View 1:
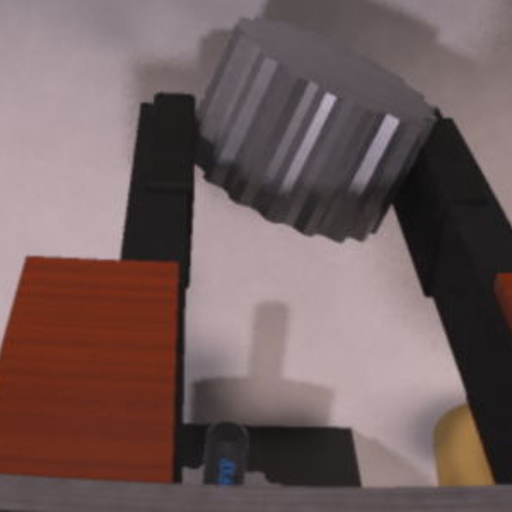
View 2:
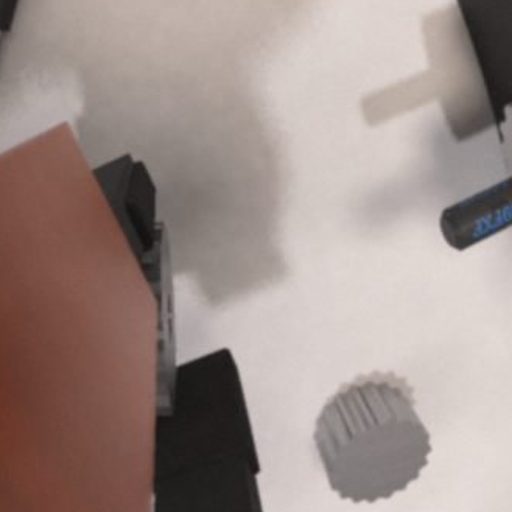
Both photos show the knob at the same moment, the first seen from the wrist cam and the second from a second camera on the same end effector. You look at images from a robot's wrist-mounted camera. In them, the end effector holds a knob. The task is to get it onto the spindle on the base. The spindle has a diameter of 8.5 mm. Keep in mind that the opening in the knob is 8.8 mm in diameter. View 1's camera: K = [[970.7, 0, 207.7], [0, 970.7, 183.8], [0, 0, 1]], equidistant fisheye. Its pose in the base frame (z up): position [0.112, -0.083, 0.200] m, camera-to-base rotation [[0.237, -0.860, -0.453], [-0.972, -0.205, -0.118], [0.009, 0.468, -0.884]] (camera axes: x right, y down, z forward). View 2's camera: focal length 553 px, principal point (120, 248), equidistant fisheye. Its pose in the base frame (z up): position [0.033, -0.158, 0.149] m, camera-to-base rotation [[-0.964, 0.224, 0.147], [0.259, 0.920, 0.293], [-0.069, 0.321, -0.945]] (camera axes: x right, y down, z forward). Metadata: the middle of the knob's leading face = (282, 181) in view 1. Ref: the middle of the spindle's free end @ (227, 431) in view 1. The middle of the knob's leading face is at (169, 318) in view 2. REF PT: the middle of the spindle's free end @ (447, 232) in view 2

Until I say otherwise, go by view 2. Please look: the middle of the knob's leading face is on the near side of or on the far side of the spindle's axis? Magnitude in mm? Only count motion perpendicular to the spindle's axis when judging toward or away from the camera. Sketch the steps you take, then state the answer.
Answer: View 2: leading end at (169, 318), spindle at (447, 232)
View 1: leading end at (282, 181), spindle at (227, 431)
Let g be the gap along the axis, d the offset away from view 2's camera, and s the offset downward in view 2
s ≈ -5.9 mm
In view 2 it looks 50.7 mm out along the axis: 0.94 g + 0.35 d + 0.01 s = 50.7
In view 1 it looks 5.5 mm across the axis (right is positive): -0.51 d - 0.86 s = 5.5
Solving: g = 54.3 mm, d = -0.8 mm
Final answer: 0.8 mm to the near side
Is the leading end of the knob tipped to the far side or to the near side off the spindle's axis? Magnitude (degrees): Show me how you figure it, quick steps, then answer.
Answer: If it were straight, the knob would be seen about 99° from end-on
It's seen about 94° from end-on
Its rear end leans 99 - 94 = 5° to the near side, so its leading end points to the far side
Final answer: 5° to the far side
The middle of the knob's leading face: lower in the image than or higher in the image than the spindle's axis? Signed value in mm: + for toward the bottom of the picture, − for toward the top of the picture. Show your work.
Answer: Leading end at (169, 318), spindle at (447, 232)
Gap along the axis ≈ 54.5 mm
Pushed straight on, it lands at (436, 202)
Its miss has a component of 32.0 px toward the top of the picture
Scale that way ≈ 5.4 px/mm
Offset = 32.0 / 5.4 = 5.9 mm
Final answer: -5.9
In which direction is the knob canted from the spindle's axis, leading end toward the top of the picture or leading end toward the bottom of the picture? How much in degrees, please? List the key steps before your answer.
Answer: Leading end at (169, 318)
10 mm back along its center line: (116, 320)
If it were straight, that would be at (120, 337)
The difference has a component of 17.3 px toward the top of the picture
At about 5.33 px/mm, that's 17.3 / 5.33 = 3.2 mm
Its rear end leans asin(3.2 / 10) = 19° that way, so its leading end points toward the bottom of the picture
Final answer: 19° down
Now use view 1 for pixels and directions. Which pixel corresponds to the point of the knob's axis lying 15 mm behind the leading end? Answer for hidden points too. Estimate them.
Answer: (320, 103)
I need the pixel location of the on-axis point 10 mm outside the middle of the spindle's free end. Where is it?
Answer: (231, 393)
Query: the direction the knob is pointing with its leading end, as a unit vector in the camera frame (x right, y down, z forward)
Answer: [-0.38, 0.84, 0.38]
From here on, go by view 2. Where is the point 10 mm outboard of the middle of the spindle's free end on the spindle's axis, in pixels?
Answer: (402, 253)
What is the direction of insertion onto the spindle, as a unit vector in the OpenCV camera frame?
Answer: [0.90, -0.39, -0.20]
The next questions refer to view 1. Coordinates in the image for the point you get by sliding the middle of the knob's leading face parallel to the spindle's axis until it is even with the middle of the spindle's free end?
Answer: (256, 426)
